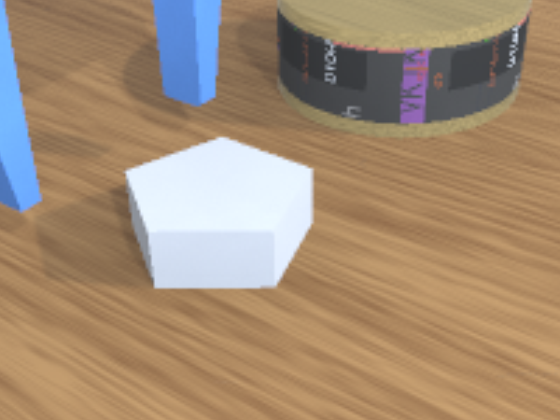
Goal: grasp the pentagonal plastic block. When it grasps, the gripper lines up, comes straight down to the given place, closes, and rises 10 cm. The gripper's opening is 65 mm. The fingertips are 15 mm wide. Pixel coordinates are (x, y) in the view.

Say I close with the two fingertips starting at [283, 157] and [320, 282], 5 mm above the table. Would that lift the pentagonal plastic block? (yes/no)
no
